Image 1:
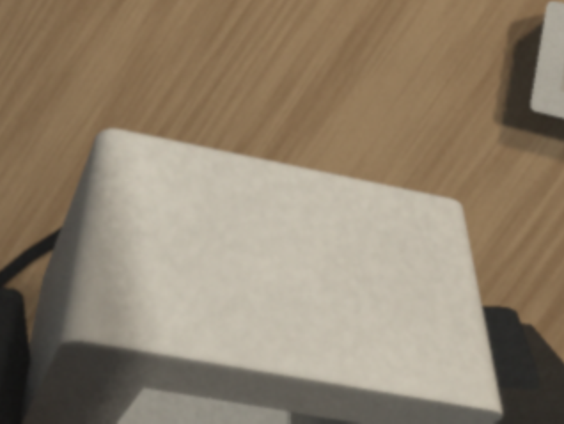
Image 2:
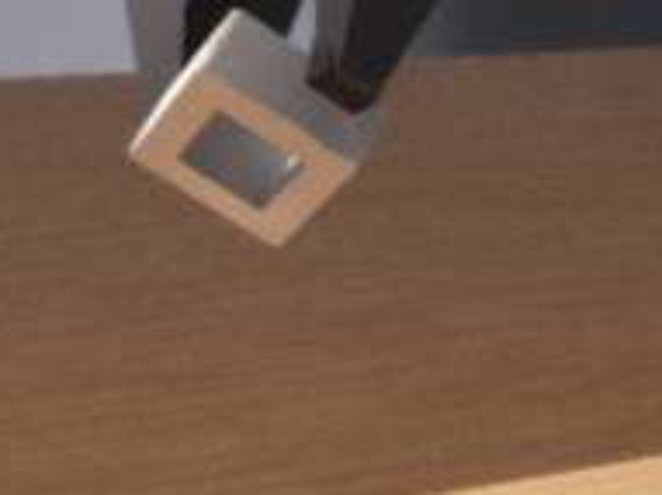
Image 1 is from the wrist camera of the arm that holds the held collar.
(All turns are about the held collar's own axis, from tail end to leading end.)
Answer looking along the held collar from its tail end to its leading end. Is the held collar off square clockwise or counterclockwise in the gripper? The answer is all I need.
Clockwise

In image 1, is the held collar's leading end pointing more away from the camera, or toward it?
Away
